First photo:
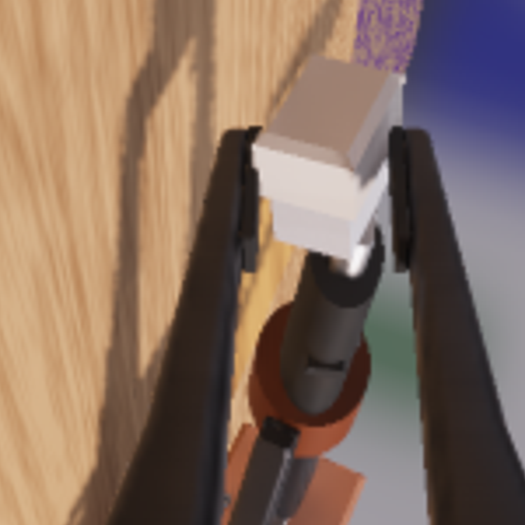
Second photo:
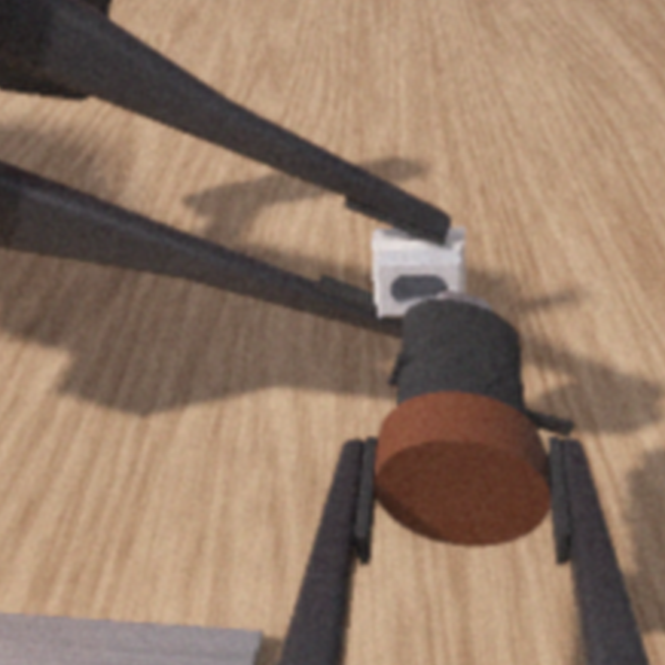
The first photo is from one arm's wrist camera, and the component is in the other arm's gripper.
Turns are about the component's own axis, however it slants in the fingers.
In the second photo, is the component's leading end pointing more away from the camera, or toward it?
Away
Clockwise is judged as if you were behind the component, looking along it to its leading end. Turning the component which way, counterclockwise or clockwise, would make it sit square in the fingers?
Counterclockwise
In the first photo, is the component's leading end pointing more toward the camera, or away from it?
Toward
